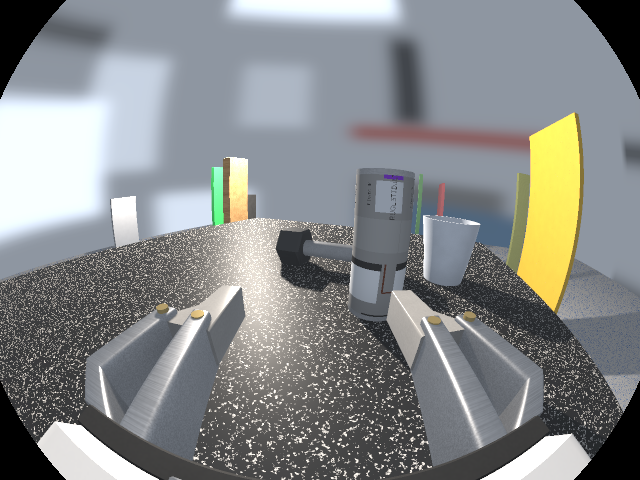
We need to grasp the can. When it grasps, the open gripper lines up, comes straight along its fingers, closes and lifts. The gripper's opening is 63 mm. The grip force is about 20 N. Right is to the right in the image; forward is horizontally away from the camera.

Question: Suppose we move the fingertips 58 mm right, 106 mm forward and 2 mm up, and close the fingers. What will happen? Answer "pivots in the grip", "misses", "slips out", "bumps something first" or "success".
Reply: success

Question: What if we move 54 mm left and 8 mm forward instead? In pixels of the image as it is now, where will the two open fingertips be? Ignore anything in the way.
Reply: (160, 283) and (268, 295)

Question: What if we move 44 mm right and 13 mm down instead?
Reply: (344, 332) and (461, 322)

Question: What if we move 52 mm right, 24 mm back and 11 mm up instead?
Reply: (382, 316) and (515, 300)

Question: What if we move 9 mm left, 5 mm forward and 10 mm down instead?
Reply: (232, 314) and (364, 320)

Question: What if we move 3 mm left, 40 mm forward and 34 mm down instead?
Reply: (263, 317) and (358, 320)

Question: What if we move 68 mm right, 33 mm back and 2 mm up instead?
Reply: (433, 352) and (540, 322)

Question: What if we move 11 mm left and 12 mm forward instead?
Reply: (231, 288) and (360, 294)

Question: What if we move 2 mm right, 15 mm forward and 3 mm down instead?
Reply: (256, 293) and (382, 296)
